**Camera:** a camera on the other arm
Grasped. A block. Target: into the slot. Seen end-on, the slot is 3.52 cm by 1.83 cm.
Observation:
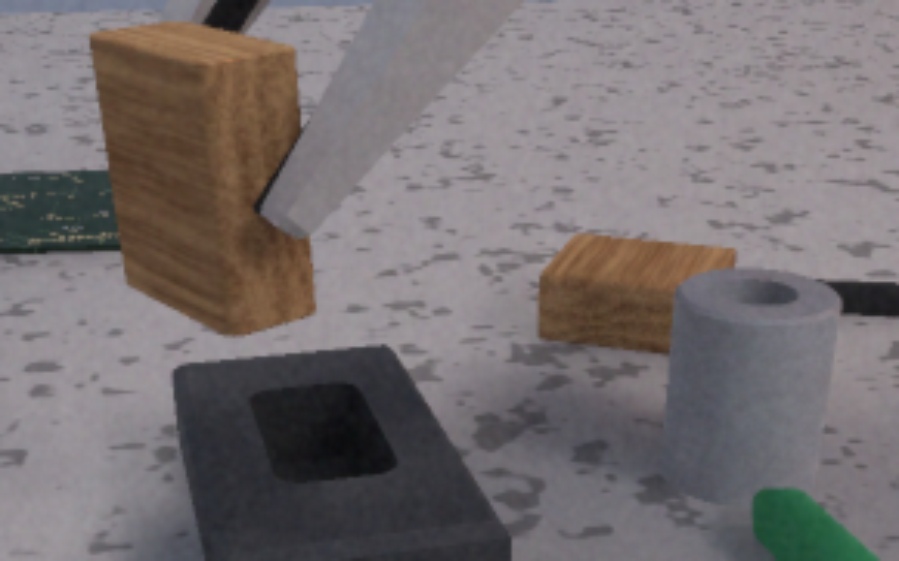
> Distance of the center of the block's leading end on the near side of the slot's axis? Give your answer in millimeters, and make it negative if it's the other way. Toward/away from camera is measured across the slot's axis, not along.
2
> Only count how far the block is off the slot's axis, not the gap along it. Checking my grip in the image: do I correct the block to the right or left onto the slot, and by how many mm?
Right, 14 mm
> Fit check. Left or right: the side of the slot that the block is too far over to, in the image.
Left
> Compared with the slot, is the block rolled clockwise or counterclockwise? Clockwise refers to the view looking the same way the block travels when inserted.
Counterclockwise
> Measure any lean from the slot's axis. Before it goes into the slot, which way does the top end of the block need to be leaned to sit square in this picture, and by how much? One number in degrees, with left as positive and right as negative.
-2°
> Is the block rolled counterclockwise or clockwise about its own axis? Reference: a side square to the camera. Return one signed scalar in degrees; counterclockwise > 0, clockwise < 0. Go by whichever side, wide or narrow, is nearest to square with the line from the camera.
28
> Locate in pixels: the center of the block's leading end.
(218, 297)
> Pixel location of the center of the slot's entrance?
(320, 429)
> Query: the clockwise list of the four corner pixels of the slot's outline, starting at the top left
(245, 391), (355, 380), (403, 471), (278, 486)
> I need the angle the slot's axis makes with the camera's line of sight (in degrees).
66
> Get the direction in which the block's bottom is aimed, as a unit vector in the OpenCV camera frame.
[0.03, 0.87, 0.50]
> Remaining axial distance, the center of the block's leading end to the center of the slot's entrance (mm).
23 mm
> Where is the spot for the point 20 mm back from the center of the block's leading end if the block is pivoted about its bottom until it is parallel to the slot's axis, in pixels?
(205, 156)
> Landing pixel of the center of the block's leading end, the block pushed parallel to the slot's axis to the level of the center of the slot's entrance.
(230, 441)
